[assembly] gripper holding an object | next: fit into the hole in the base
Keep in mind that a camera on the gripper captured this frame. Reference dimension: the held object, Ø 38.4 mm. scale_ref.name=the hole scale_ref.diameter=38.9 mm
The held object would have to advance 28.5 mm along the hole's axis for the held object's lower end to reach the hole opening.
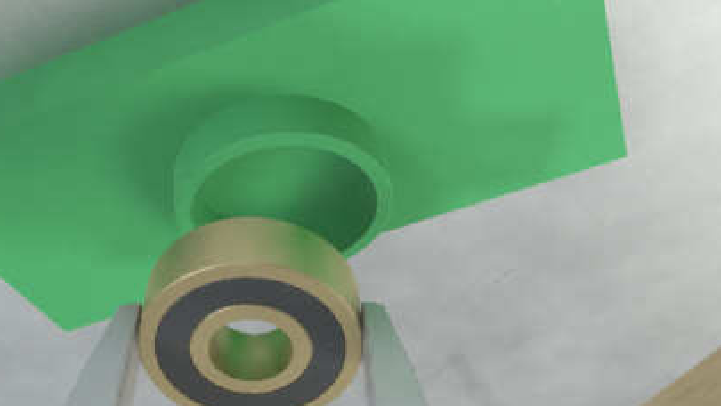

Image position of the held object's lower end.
[253, 303]
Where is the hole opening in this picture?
[284, 212]
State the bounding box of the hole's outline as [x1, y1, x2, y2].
[191, 145, 377, 268]
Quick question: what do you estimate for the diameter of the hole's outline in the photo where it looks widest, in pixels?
187
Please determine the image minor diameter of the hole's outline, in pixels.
122
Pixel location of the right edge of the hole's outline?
[377, 205]
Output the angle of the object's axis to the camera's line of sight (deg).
41
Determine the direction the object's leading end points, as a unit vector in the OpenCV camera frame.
[-0.01, -0.63, 0.77]
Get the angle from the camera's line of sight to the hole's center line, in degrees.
49
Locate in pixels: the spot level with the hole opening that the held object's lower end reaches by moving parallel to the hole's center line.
[245, 187]
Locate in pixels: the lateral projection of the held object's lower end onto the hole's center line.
[295, 326]
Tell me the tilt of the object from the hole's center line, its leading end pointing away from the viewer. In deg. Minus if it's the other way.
+14
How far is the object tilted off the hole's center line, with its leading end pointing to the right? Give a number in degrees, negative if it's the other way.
+4
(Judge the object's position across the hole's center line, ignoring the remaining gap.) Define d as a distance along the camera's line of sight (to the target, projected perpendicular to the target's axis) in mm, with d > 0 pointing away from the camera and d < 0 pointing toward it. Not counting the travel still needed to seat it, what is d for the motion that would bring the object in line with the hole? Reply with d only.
8.7
